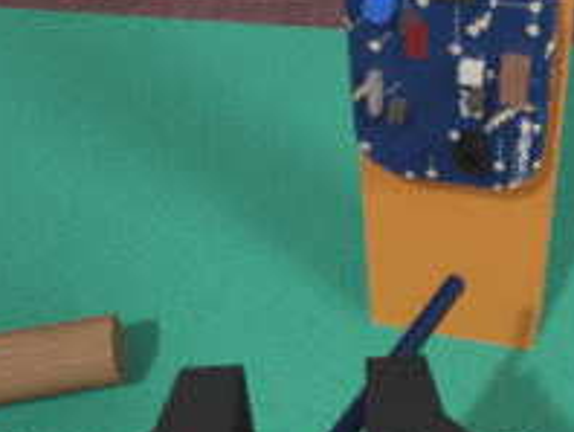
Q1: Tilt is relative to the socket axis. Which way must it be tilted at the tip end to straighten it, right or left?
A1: left
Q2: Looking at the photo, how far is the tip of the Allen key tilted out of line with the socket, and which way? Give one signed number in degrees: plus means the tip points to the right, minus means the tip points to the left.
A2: 18°
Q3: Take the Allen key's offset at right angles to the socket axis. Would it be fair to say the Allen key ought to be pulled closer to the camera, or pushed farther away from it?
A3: pulled
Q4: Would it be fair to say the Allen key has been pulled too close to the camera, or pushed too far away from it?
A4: pushed
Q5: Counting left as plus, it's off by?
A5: -4.6 mm
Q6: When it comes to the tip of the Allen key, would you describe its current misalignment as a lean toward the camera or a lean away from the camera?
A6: Toward
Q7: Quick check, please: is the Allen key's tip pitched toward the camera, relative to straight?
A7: Yes
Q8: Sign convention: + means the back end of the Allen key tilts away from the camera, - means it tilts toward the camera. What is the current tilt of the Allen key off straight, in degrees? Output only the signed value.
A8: +10
